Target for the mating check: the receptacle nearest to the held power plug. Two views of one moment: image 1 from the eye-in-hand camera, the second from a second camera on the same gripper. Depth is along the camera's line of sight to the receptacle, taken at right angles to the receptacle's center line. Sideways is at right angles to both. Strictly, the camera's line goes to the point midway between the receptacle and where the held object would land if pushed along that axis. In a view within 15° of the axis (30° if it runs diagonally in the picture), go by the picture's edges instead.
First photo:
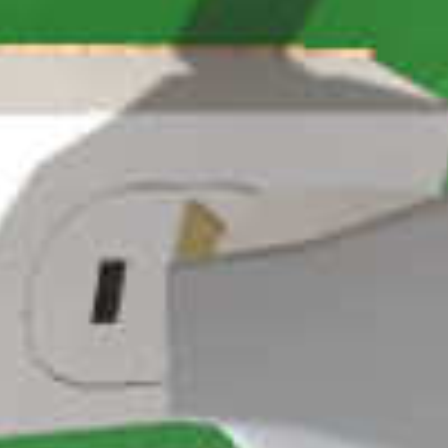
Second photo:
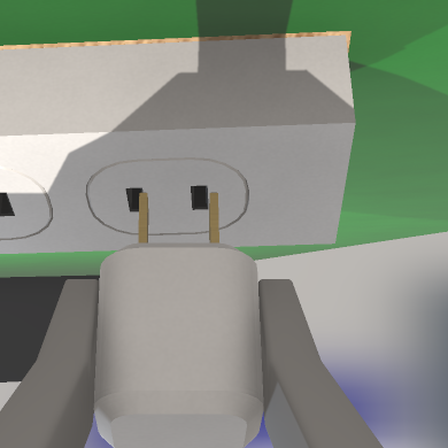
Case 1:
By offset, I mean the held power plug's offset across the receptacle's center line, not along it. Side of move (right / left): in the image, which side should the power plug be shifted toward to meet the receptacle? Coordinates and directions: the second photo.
Left
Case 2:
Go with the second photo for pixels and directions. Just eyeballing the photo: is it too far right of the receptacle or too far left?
It's too far right.
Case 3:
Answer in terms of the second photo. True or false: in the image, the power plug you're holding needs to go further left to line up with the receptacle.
True
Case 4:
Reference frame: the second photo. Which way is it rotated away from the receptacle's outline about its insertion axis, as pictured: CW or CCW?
CW
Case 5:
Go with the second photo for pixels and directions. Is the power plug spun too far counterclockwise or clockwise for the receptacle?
Clockwise
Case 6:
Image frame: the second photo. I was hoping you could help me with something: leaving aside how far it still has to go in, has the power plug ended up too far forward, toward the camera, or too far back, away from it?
forward
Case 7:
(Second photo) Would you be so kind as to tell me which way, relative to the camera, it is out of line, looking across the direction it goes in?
Toward the camera
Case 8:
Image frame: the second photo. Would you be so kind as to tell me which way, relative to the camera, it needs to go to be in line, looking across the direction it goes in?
Away from the camera
